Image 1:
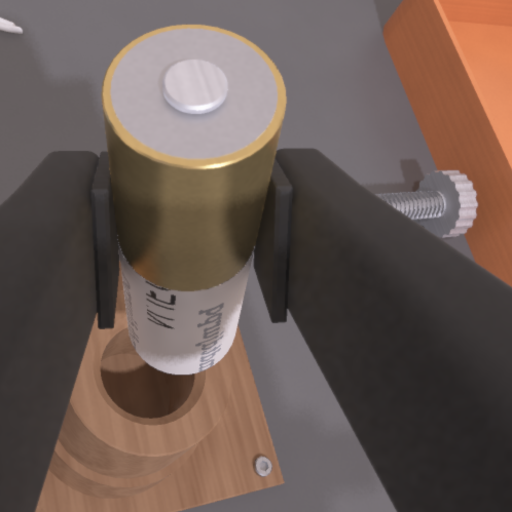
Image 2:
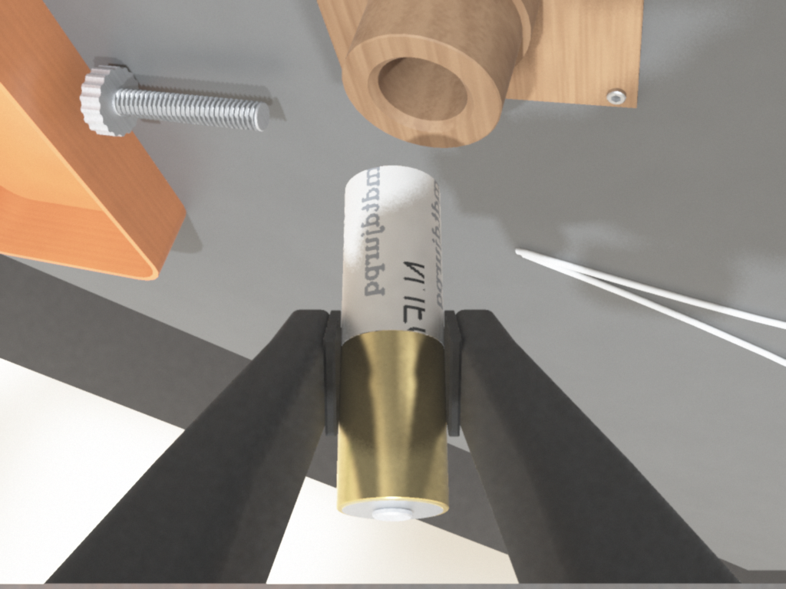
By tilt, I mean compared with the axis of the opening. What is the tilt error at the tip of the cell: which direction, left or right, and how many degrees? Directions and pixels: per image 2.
Left, 16°

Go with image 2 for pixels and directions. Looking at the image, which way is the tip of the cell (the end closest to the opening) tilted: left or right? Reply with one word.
left

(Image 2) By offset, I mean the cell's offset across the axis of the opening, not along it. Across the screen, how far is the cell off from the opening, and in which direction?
0.9 mm to the right
